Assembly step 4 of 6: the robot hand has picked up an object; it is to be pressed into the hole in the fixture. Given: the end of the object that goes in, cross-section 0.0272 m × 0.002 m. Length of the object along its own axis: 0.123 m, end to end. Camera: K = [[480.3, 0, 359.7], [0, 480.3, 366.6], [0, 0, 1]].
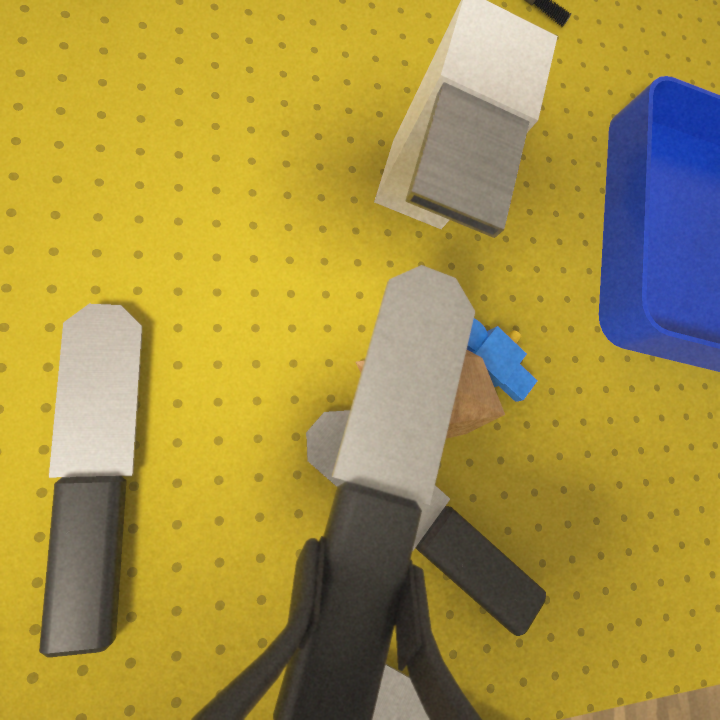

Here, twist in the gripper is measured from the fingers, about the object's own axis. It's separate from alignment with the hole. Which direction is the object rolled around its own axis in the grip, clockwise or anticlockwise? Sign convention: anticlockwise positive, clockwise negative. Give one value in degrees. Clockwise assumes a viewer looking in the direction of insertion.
0
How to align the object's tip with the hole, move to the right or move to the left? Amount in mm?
0.4 mm right
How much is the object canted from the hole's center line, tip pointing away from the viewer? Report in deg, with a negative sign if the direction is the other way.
0
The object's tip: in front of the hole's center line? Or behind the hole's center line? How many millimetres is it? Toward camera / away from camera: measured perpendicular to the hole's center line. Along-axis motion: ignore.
2.9 mm in front
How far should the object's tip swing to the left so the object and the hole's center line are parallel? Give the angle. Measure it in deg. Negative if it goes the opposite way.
0
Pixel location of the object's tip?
[438, 272]
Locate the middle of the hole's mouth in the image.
[454, 215]
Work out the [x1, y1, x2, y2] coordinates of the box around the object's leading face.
[420, 265, 455, 279]
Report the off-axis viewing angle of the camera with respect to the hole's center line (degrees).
57
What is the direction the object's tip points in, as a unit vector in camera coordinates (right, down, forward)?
[0.27, -0.93, 0.24]
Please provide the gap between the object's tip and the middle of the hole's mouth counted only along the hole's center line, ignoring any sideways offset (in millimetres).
21.4
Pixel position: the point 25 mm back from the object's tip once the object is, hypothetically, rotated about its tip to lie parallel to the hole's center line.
[417, 351]
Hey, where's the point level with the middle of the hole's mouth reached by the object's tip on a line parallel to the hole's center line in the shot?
[454, 209]
